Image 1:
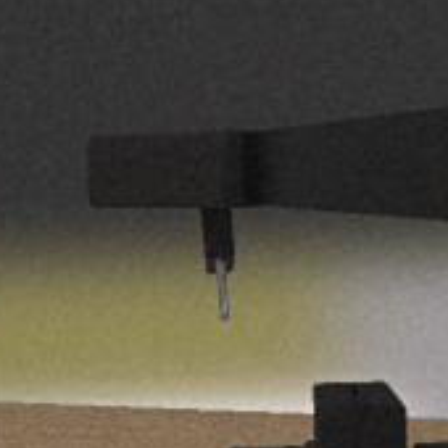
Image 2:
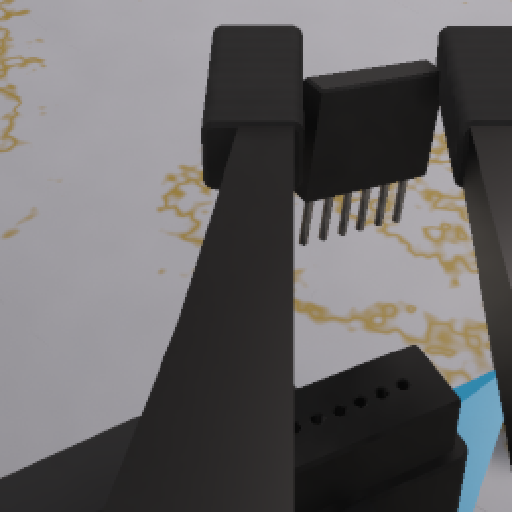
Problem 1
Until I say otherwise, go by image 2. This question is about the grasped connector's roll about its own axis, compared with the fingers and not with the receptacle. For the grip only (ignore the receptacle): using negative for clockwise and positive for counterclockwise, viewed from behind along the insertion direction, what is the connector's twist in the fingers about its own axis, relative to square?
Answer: 31.1°

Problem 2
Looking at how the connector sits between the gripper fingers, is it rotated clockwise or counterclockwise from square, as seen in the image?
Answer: Counterclockwise

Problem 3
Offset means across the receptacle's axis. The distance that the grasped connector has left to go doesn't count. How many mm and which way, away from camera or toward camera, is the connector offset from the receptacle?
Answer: 17.0 mm away from the camera.

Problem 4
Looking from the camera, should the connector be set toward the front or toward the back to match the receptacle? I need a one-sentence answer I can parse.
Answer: It should be set toward the front.

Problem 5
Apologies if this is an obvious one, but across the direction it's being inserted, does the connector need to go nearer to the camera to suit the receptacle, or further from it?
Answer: nearer

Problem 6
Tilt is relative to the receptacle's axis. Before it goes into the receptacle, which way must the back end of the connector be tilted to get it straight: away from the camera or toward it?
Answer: The back end must be tilted 7.4° toward the camera.

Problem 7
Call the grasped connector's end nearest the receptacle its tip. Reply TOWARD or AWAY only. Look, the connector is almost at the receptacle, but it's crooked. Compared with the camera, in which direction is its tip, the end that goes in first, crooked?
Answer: TOWARD

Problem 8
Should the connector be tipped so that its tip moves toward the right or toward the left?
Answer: Its tip should move toward the right.

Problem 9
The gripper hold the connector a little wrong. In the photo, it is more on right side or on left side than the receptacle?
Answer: Left side

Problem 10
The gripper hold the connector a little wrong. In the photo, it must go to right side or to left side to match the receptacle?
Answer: Right side

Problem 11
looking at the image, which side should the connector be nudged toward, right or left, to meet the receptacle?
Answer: right

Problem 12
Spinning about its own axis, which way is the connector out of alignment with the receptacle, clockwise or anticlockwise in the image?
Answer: It's out anticlockwise.

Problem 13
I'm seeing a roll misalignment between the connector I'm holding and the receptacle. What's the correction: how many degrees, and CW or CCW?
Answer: 4.0° CW
